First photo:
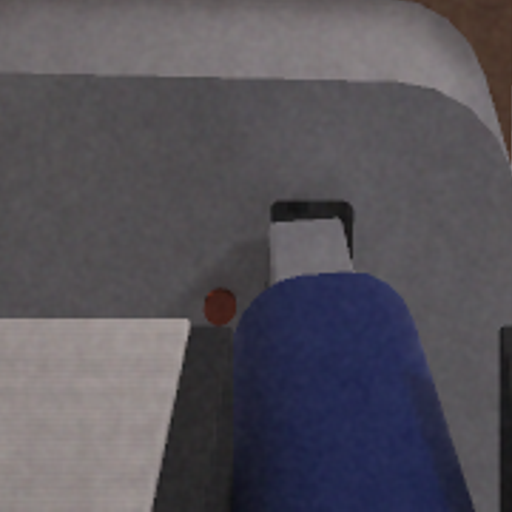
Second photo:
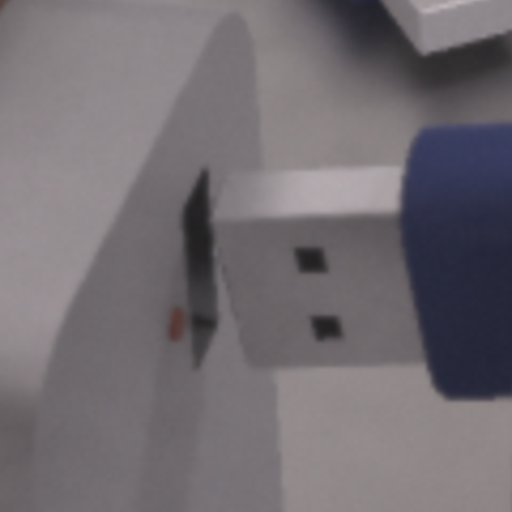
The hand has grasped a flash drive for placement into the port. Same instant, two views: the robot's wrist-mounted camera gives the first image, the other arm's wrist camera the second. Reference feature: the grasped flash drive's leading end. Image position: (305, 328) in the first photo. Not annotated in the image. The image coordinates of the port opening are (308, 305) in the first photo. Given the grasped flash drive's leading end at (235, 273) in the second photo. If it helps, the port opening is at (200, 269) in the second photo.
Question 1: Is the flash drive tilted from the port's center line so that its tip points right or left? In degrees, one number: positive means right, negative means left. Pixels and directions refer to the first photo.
-5
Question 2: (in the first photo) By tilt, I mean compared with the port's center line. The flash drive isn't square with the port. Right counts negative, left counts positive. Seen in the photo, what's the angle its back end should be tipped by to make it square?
5°
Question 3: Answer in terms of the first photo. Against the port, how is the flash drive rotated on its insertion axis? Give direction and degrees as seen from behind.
Anticlockwise 2°
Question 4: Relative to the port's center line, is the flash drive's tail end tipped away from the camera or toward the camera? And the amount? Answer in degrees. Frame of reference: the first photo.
toward, 8°
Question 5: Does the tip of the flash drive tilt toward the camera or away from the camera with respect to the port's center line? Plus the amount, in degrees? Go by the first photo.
away, 8°
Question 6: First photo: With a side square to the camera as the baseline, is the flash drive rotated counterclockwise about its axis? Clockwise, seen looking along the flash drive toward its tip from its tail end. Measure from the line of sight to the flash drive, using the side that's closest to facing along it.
no
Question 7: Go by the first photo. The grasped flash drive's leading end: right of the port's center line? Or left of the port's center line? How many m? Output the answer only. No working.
0.000 m
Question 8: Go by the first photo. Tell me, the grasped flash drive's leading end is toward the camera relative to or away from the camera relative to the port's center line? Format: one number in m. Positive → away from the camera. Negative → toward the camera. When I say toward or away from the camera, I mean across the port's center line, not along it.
0.000
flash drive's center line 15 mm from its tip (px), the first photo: (329, 499)
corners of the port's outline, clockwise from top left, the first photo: (270, 199), (354, 201), (346, 412), (261, 411)
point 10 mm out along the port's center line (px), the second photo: (358, 291)
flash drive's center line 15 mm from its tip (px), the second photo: (477, 264)
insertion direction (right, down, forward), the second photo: [-0.94, -0.17, 0.28]
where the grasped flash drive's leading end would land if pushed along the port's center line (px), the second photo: (200, 268)
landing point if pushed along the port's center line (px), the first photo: (305, 303)
